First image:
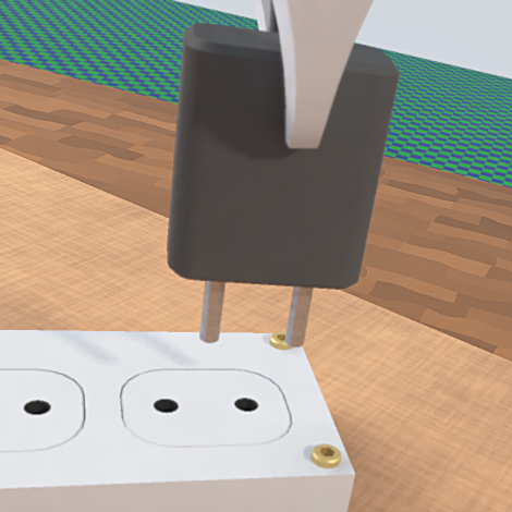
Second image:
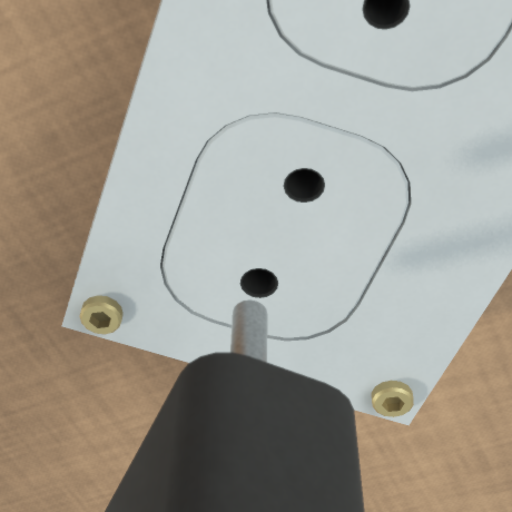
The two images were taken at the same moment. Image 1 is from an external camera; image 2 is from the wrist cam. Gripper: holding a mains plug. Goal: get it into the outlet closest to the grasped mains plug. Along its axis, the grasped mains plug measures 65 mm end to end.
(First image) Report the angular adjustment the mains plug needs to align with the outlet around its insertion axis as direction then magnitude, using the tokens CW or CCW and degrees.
CCW 4.2

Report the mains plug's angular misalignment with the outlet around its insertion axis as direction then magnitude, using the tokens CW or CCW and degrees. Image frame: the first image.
CW 4.2

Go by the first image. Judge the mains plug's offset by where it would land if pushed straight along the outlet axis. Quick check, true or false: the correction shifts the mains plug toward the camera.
False

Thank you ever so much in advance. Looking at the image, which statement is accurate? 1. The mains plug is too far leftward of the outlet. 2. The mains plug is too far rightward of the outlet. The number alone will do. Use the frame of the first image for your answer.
2

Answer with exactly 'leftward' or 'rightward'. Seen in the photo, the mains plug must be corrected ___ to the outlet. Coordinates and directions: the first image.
leftward
